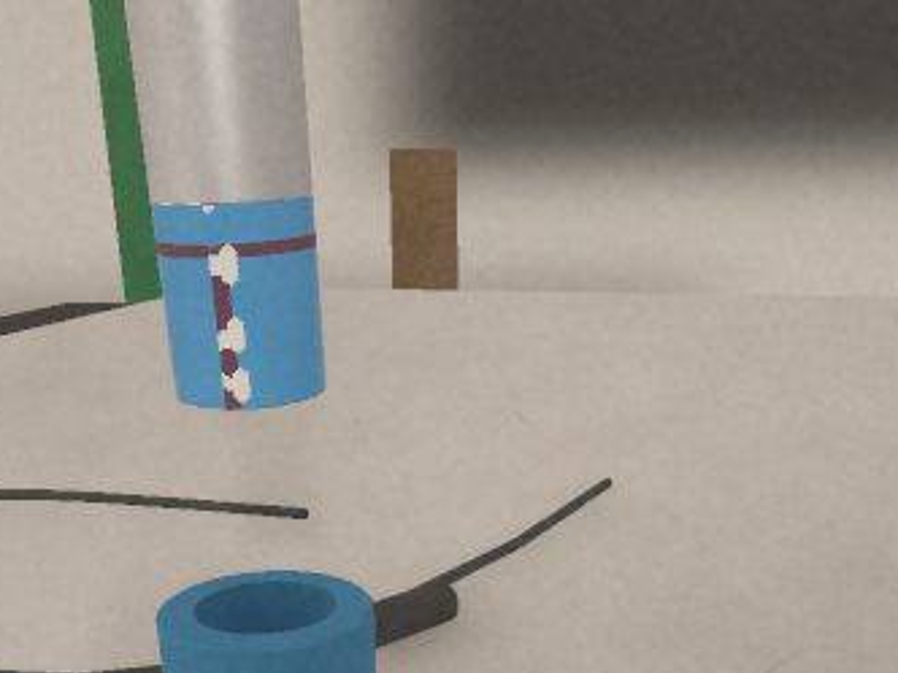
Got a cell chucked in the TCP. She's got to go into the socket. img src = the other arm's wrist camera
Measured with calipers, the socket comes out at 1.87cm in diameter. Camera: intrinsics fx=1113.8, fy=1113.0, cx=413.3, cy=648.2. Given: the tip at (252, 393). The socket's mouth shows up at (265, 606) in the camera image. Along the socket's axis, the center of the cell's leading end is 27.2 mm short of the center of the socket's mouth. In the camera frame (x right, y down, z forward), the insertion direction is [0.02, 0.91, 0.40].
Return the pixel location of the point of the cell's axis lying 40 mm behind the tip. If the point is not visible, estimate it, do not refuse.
(214, 18)
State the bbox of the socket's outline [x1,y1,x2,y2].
[193, 581, 337, 634]
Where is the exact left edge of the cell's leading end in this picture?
(176, 399)
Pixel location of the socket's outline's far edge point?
(263, 581)
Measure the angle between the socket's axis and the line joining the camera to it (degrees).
68.7°
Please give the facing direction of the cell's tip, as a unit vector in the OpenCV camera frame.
[0.04, 0.90, 0.43]
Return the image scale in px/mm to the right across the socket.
7.7
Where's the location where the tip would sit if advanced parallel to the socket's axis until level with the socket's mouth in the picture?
(268, 601)
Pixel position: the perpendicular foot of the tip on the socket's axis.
(249, 396)
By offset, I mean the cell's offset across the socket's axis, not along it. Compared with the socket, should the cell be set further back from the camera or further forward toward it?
Further forward
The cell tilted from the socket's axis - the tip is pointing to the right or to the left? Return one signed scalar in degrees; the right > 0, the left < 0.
+1.4
